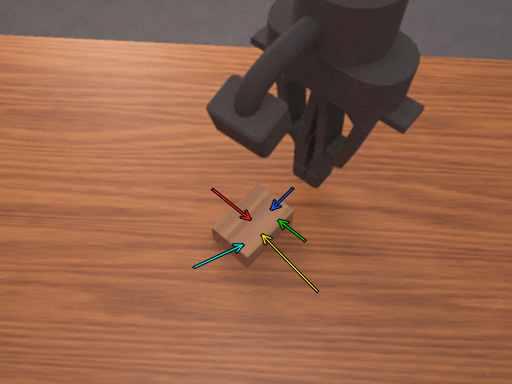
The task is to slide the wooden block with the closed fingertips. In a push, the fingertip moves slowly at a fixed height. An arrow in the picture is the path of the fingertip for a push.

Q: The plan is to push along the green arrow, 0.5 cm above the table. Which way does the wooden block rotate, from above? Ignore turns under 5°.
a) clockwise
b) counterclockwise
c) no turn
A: b
